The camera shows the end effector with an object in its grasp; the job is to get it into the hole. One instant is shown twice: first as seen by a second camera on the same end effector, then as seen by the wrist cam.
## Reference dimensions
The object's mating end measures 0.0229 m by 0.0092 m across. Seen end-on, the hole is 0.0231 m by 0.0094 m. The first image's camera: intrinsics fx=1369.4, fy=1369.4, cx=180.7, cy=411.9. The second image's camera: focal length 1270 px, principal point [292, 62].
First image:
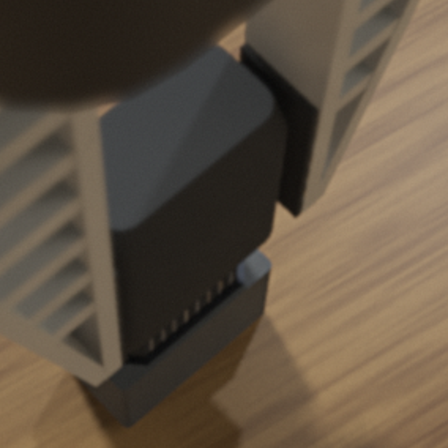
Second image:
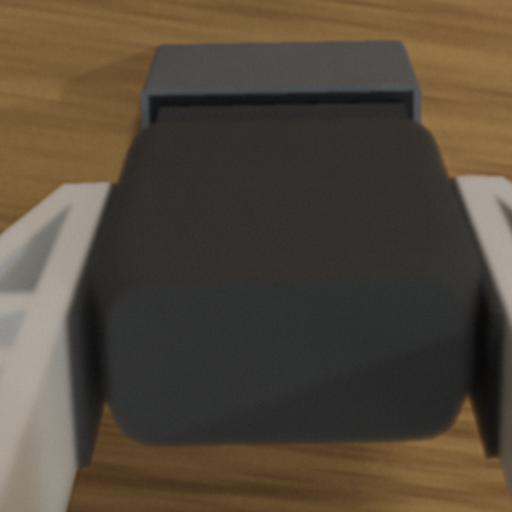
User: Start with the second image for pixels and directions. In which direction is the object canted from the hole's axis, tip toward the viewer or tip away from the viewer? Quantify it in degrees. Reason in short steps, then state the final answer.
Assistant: If it were straight, the object would be seen about 20° from end-on
It's seen about 20° from end-on
Its rear end leans 20 - 20 = 0°
So: 0°
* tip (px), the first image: [167, 293]
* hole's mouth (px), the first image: [167, 294]
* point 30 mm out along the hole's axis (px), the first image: [165, 183]
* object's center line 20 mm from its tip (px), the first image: [165, 223]
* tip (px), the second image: [282, 149]
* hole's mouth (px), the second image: [282, 149]
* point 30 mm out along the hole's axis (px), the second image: [285, 292]
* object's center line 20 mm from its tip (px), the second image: [284, 235]
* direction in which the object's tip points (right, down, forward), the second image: [-0.01, -0.28, 0.96]
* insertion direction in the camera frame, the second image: [-0.02, -0.28, 0.96]
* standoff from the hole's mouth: 0.2 mm
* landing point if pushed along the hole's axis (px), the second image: [282, 149]
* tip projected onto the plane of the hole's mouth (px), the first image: [167, 294]
